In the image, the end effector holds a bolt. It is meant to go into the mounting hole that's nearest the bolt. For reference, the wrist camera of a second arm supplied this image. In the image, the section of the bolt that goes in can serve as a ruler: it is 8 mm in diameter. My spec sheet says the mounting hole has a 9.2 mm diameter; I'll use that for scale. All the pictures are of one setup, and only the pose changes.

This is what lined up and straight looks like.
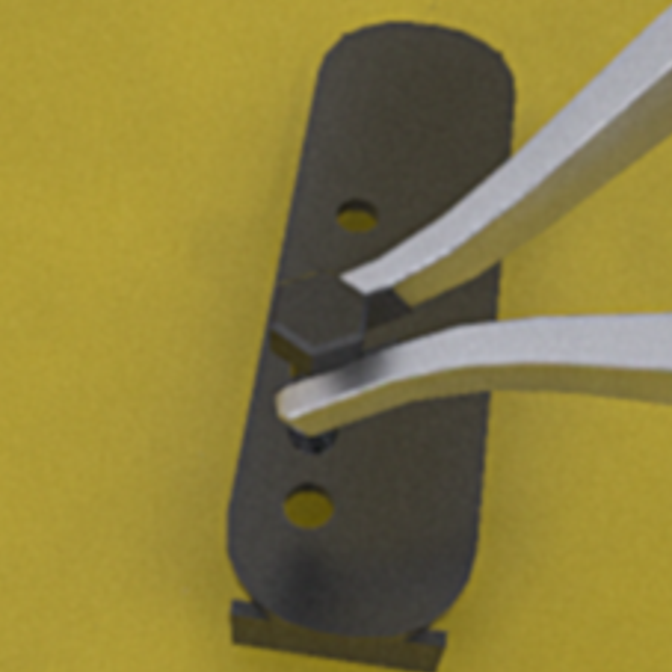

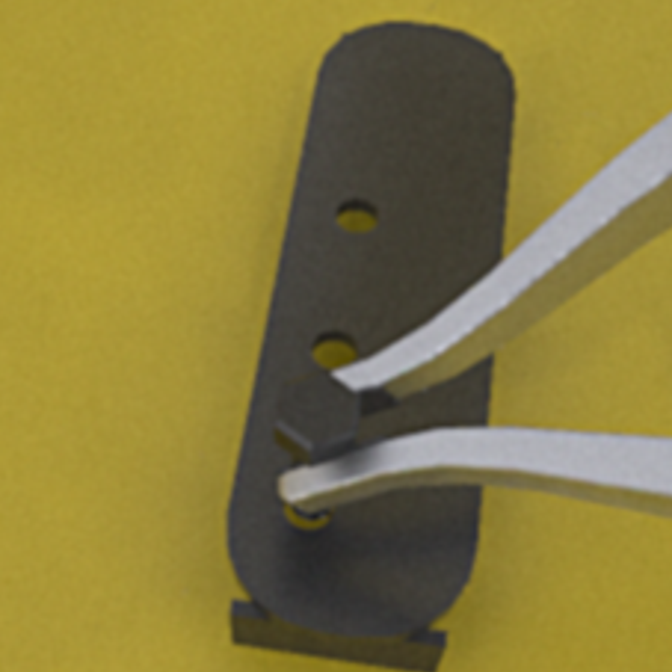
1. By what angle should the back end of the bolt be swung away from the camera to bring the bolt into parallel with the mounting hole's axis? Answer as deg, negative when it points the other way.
2.2
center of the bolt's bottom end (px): (311, 501)
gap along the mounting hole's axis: 1.8 mm

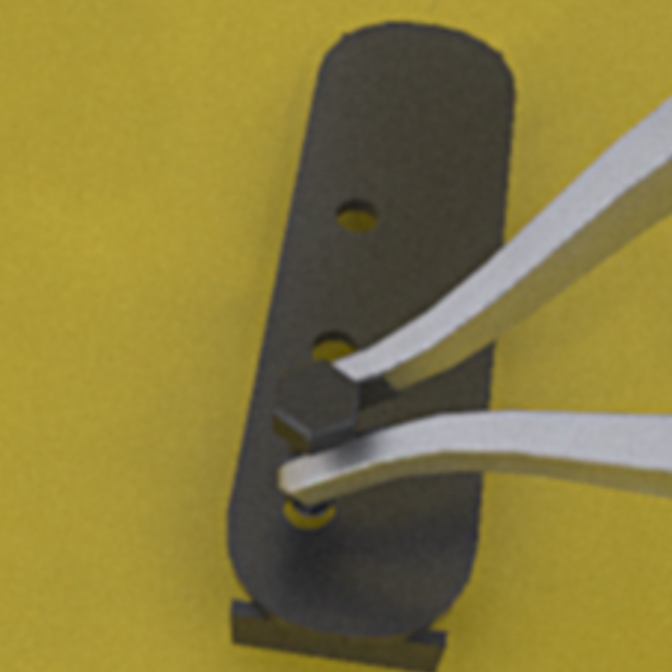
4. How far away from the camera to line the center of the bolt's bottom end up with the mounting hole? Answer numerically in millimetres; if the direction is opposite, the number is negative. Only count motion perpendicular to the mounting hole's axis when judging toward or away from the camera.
0.2
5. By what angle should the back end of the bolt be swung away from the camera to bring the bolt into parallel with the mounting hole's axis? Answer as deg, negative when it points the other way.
0.1
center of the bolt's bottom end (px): (312, 497)
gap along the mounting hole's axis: 3.5 mm

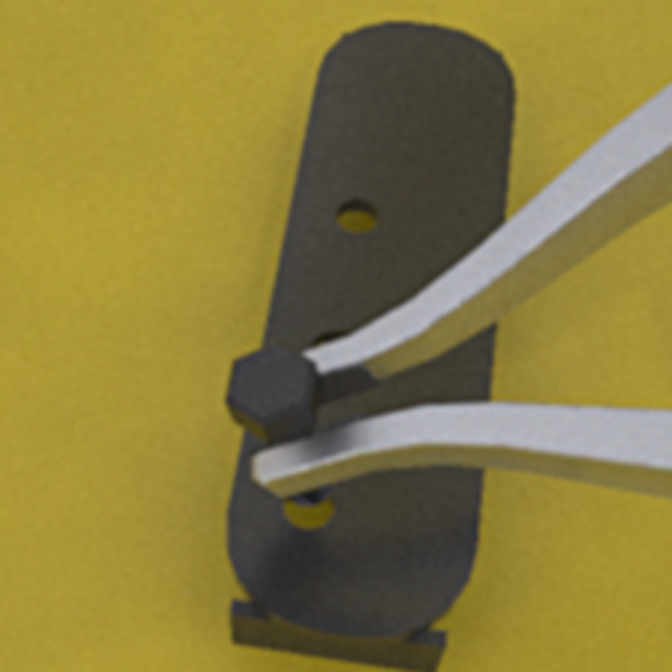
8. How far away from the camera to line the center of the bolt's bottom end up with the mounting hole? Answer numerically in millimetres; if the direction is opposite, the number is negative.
2.3
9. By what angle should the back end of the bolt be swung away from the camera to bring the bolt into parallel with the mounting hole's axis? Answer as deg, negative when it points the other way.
0.8
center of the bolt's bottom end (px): (309, 486)
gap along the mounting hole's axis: 11.8 mm

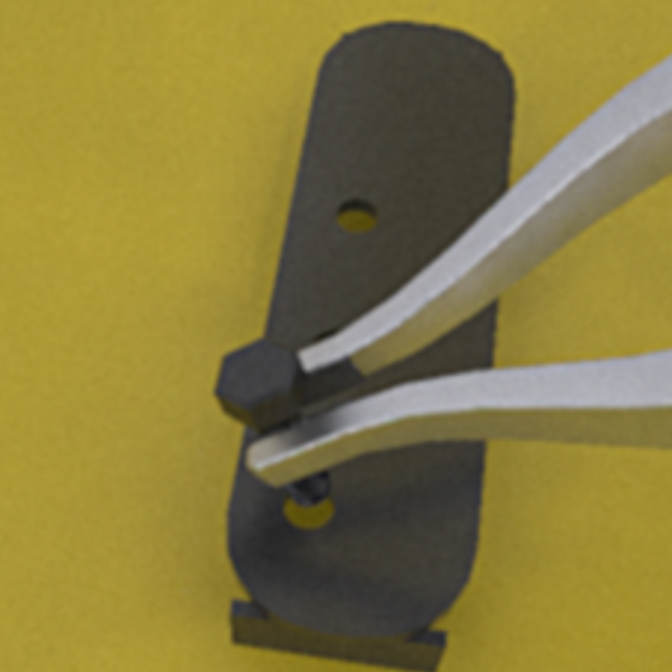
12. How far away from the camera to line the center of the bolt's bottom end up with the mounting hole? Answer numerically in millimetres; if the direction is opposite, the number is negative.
-1.3
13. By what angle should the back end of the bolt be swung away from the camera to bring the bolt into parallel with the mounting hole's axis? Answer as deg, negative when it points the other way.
-5.5
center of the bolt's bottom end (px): (311, 489)
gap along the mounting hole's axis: 3.9 mm

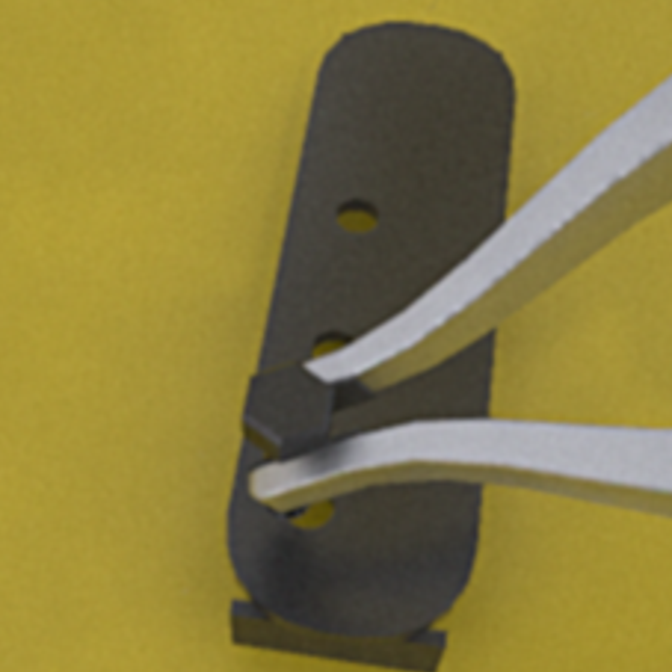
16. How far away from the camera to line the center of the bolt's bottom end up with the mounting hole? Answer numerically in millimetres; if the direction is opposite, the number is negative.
3.7
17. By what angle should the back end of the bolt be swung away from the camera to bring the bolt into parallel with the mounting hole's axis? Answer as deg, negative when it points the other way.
2.1
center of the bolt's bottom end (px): (287, 499)
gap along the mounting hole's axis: 9.5 mm
